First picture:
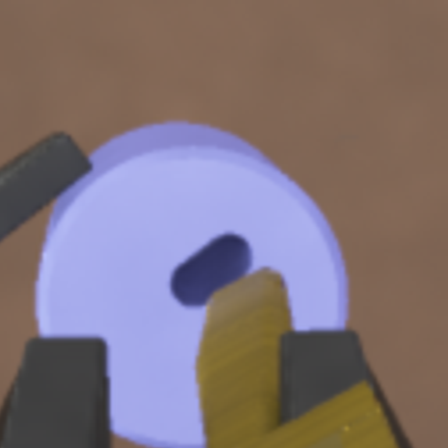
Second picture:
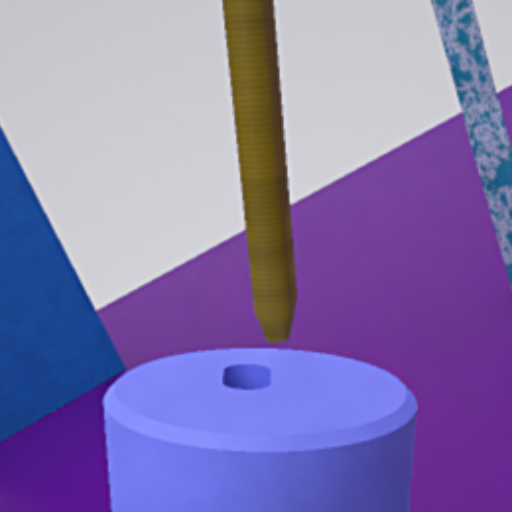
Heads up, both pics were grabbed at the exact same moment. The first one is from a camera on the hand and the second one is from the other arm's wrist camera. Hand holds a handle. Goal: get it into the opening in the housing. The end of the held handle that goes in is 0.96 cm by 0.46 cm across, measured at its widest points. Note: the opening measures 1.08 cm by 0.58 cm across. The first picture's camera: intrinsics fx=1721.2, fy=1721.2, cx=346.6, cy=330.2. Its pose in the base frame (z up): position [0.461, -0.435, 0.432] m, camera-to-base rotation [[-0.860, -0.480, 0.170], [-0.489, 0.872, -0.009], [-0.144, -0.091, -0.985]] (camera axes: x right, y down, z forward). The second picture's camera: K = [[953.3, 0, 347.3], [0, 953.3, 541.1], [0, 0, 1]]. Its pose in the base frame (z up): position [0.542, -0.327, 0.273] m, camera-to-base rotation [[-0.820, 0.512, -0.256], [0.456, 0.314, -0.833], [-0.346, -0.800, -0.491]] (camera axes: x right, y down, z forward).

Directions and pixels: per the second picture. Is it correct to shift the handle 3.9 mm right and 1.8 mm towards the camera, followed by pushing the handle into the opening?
No. That move goes the wrong way. Tilt the handle's rear end 6° right and 2° away from the camera, pivoting on its leading end. Twist it 8° counterclockwise, as seen from its rear end. Shift the handle 3.9 mm left and 1.8 mm towards the camera. Then guide it straight in.
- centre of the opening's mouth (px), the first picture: (211, 270)
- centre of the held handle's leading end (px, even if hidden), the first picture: (247, 293)
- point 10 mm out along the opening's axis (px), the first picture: (217, 284)
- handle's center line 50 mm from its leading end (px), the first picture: (245, 359)
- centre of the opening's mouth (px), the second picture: (247, 376)
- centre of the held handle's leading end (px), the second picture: (279, 335)
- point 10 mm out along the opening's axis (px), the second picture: (246, 292)
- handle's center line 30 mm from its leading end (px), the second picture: (253, 58)
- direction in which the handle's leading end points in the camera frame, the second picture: [0.06, 0.88, 0.48]
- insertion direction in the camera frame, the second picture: [-0.04, 0.90, 0.44]
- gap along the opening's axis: 4.6 mm
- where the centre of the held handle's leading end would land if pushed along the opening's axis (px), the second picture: (278, 372)
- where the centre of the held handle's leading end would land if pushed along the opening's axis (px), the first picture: (243, 287)
